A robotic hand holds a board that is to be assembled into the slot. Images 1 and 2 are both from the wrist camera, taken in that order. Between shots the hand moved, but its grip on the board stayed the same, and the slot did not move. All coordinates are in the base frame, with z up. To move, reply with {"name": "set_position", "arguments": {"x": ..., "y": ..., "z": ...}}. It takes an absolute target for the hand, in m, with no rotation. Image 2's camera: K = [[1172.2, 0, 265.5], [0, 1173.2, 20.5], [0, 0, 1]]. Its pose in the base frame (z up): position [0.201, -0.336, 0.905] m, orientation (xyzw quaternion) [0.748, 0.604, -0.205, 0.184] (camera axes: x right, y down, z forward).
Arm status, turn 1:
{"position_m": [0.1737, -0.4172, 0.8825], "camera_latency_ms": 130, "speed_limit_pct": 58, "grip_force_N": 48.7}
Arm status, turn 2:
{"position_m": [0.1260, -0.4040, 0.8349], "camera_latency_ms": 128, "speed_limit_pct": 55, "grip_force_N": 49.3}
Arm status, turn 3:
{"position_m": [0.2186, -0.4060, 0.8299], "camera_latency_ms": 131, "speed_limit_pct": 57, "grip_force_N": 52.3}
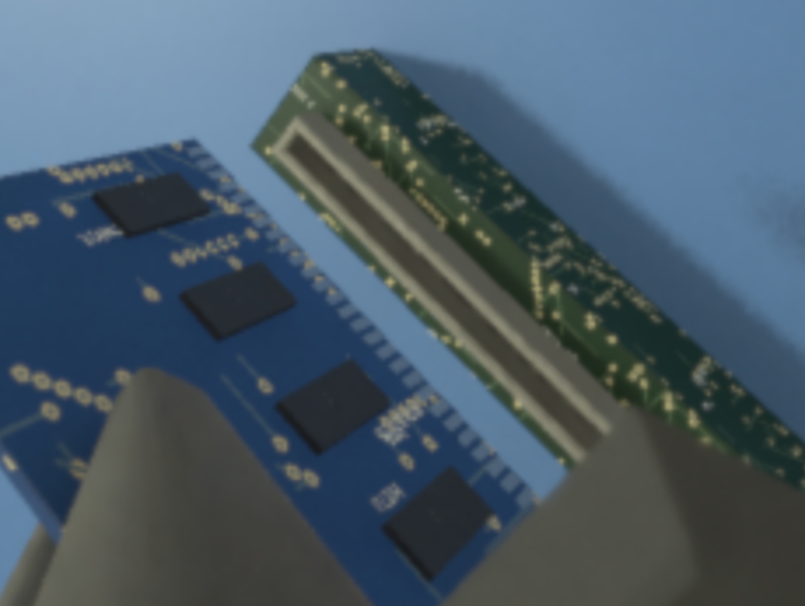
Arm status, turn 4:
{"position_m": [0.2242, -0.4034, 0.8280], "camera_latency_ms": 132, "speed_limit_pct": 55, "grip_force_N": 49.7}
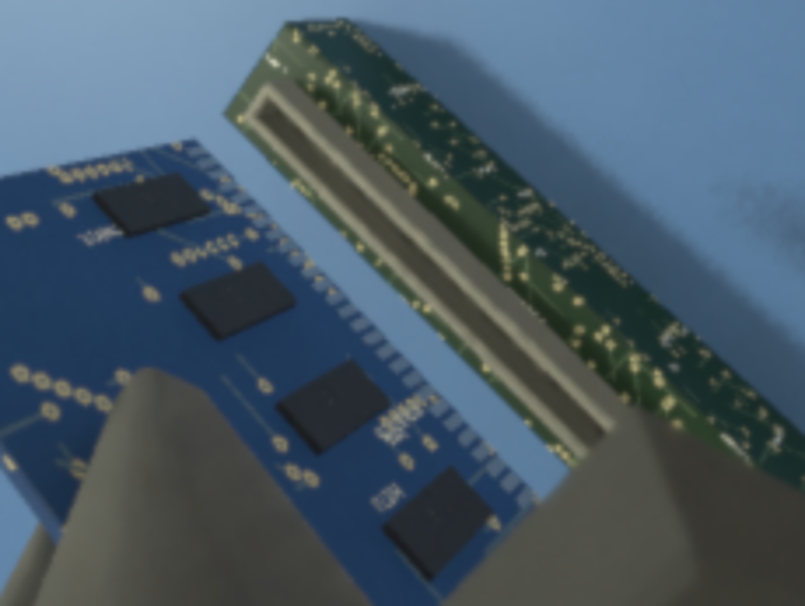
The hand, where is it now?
[0.2242, -0.4034, 0.8280]
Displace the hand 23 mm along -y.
{"name": "set_position", "arguments": {"x": 0.2242, "y": -0.4264, "z": 0.8280}}
